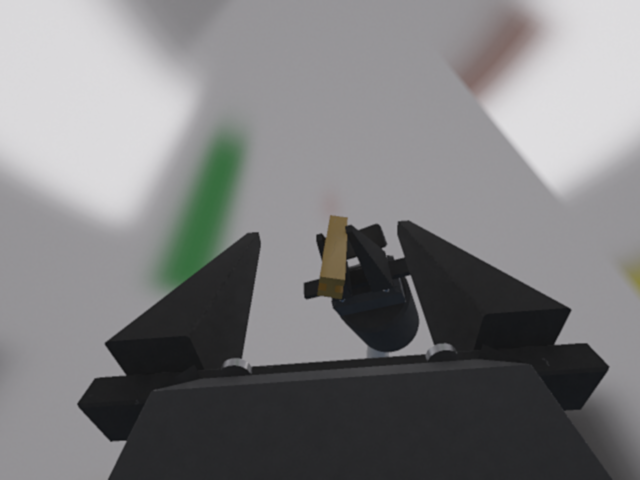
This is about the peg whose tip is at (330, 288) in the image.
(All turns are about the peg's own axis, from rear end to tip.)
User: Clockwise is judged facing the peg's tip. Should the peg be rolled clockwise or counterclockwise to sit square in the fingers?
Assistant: Counterclockwise
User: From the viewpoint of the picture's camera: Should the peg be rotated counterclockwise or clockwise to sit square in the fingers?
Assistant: Counterclockwise
